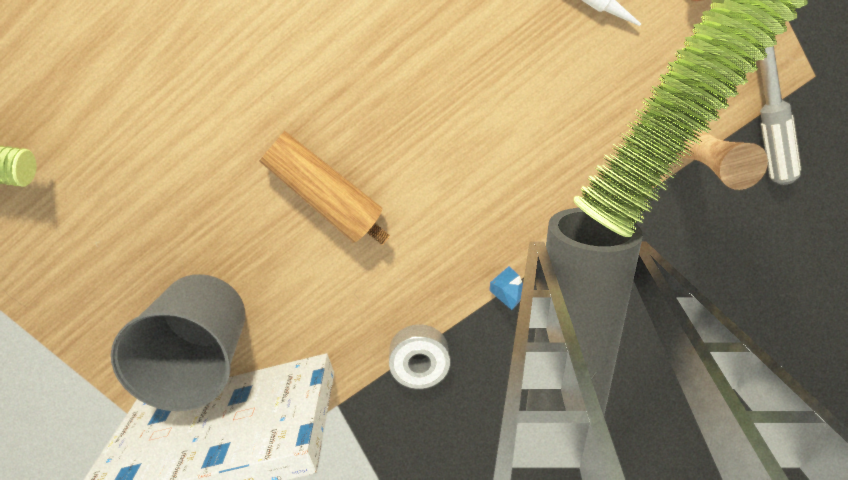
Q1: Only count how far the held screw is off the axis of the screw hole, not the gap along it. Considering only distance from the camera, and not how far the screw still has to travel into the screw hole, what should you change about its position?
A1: Move it farther from the camera

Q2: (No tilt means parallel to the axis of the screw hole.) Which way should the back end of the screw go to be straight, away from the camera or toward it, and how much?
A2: Toward the camera, 19 degrees.

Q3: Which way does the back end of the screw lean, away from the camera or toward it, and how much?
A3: Away from the camera, 19 degrees.

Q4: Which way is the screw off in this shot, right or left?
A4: It's off to the right.

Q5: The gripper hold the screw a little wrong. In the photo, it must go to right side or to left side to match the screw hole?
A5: Left side

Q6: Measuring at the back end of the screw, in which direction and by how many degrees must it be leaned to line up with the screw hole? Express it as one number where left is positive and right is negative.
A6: +26°
